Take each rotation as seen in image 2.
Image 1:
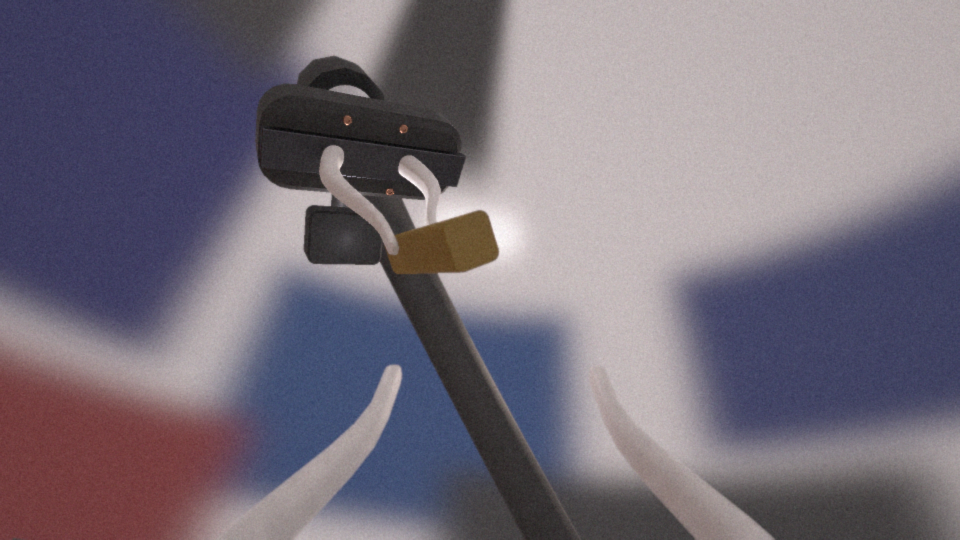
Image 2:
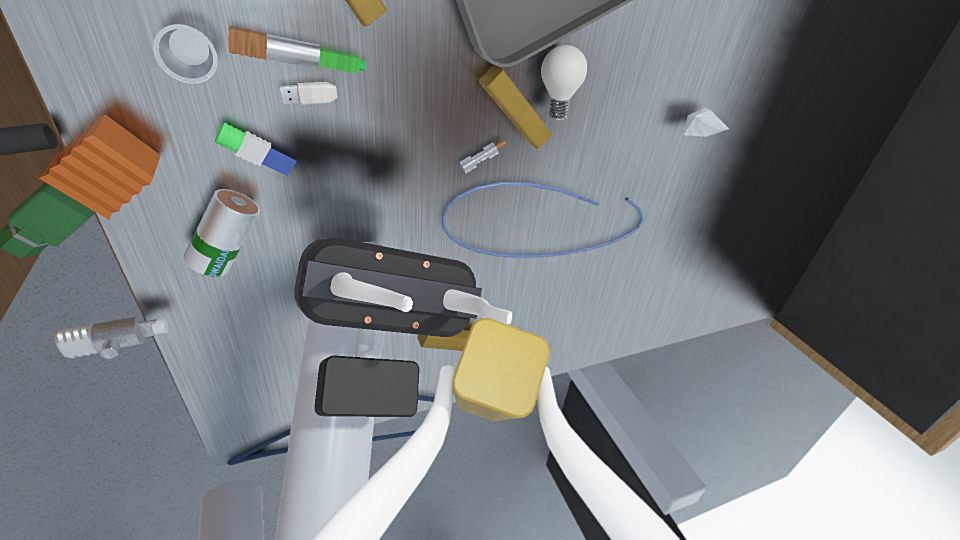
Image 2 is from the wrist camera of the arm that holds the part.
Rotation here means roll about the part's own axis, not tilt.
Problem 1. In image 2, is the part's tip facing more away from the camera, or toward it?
away

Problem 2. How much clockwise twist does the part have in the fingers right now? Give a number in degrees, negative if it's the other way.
+19
